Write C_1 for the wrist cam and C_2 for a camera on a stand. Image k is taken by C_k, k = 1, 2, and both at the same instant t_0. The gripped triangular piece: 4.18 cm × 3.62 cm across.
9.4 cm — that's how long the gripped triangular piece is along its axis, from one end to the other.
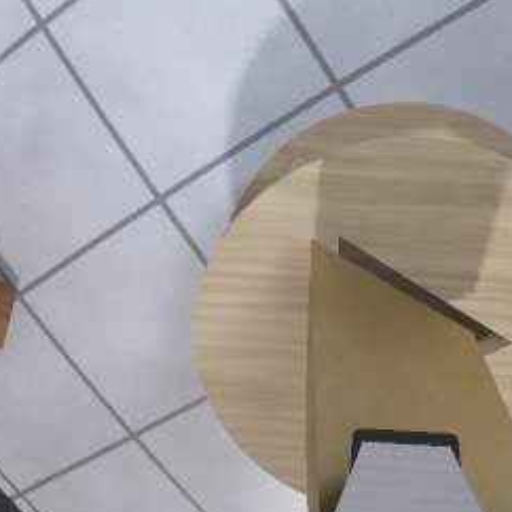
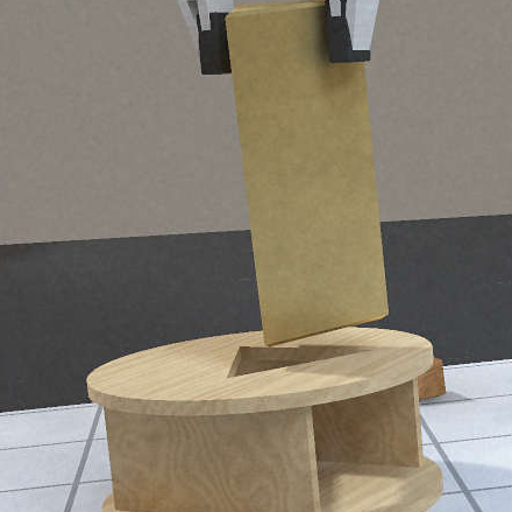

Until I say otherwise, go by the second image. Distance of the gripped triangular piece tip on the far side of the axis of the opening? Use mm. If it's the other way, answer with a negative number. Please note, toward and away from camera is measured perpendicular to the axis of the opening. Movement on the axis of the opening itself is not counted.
2.8

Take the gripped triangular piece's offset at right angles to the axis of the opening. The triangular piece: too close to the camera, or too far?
Too far

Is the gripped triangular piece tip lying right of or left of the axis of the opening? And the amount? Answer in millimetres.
9.2 mm right

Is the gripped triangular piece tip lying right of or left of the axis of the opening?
Right

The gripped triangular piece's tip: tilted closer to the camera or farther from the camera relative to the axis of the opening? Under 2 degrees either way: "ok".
Farther

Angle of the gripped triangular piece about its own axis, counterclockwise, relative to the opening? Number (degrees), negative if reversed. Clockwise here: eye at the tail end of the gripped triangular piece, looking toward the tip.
0

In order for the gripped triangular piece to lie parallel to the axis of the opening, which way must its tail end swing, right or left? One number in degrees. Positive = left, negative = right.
-1

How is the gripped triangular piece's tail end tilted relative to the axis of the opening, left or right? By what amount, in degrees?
1 degree left

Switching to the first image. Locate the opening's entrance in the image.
(394, 337)

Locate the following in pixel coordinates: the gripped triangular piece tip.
(363, 328)

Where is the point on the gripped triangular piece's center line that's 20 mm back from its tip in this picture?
(370, 374)

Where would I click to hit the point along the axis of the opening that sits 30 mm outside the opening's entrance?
(397, 410)

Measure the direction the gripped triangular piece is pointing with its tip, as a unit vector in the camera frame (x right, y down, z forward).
[-0.11, -0.31, 0.95]

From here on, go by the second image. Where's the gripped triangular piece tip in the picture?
(308, 325)

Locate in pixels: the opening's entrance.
(280, 357)

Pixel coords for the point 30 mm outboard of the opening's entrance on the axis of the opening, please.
(271, 257)

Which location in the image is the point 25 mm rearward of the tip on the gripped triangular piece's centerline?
(299, 244)

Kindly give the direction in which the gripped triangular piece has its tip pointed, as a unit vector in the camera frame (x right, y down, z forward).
[0.09, 0.96, 0.25]

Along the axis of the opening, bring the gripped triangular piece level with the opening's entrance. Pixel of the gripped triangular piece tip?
(311, 353)

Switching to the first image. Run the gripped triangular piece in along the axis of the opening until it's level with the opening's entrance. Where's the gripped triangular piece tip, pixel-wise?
(363, 311)

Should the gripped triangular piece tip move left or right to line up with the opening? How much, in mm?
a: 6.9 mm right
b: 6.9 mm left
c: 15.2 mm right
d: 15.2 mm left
a

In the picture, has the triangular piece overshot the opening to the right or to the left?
It has overshot to the left.
